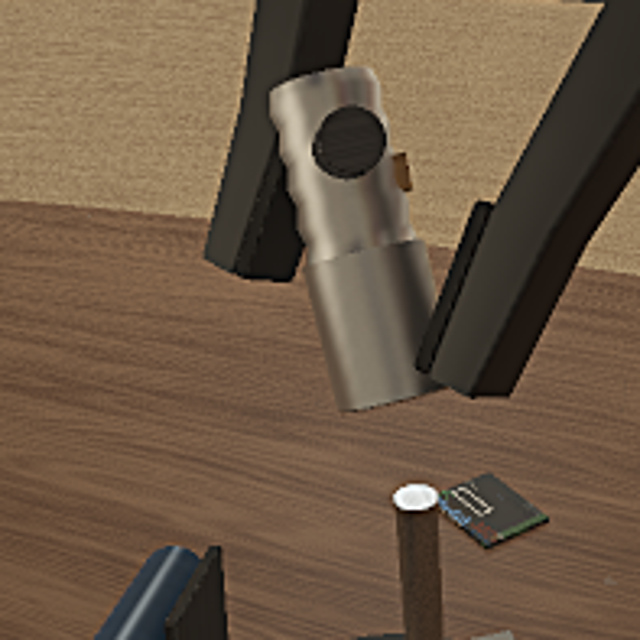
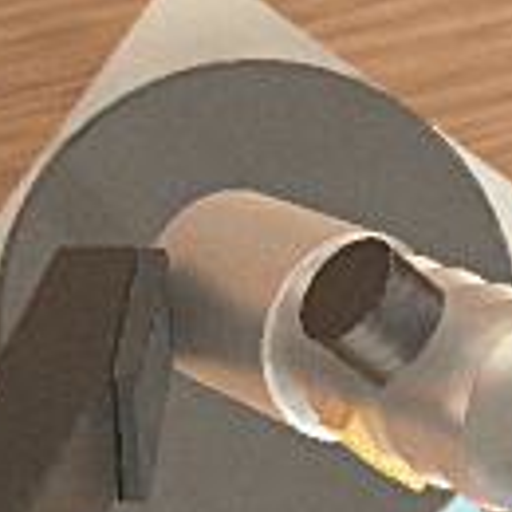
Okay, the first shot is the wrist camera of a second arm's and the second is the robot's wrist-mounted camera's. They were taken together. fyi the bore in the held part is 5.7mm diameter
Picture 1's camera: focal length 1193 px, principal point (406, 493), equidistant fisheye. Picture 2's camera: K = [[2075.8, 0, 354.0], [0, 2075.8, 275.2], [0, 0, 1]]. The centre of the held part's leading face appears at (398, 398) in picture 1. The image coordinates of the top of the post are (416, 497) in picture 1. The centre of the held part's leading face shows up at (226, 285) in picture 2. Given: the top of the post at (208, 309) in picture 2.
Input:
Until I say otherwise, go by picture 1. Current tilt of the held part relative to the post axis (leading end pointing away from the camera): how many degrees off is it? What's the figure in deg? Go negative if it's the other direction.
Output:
-26

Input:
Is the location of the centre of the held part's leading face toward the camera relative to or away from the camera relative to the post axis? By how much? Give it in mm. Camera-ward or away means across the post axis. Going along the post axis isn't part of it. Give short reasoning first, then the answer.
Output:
Leading end at (398, 398), post at (416, 497)
Gap along the axis ≈ 14.8 mm
Pushed straight on, it lands at (405, 504)
Its miss has a component of 6.5 px toward the camera
Scale that way ≈ 4.77 px/mm
Offset = 6.5 / 4.77 = 1.4 mm
Answer: toward, 1.4 mm

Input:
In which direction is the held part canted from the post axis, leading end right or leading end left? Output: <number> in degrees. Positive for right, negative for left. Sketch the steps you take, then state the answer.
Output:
Leading end at (398, 398)
30 mm back along its center line: (336, 143)
If it were straight, that would be at (381, 147)
The difference has a component of 48.5 px left
At about 9.29 px/mm, that's 48.5 / 9.29 = 5.2 mm
Its back end leans asin(5.2 / 30) = 10° that way, so its leading end points right
Answer: 10

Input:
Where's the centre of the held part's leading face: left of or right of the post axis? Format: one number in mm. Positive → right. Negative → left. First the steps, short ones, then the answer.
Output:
Leading end at (398, 398), post at (416, 497)
Gap along the axis ≈ 14.8 mm
Pushed straight on, it lands at (405, 504)
Its miss has a component of 11.0 px left
Scale that way ≈ 8.26 px/mm
Offset = 11.0 / 8.26 = 1.3 mm
Answer: -1.3
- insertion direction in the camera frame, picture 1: [0.05, 0.82, 0.57]
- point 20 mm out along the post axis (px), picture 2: (232, 312)
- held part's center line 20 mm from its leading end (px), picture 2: (379, 347)
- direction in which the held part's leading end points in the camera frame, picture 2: [-0.55, -0.20, 0.81]
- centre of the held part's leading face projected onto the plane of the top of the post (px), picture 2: (209, 286)

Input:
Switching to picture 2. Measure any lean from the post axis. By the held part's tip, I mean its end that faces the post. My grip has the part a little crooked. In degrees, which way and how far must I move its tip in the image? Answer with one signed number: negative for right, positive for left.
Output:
-25°

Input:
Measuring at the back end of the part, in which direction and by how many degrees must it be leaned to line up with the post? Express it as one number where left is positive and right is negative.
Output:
+25°
